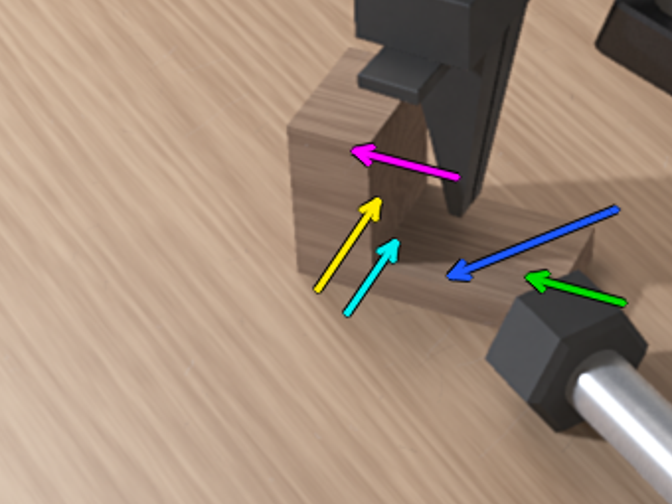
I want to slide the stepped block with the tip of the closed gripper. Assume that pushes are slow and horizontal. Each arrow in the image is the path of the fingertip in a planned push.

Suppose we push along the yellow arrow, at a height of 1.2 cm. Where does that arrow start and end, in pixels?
From (317, 289) to (377, 201)

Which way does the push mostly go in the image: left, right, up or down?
up

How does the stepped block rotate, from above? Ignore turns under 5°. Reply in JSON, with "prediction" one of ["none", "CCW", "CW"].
{"prediction": "CW"}
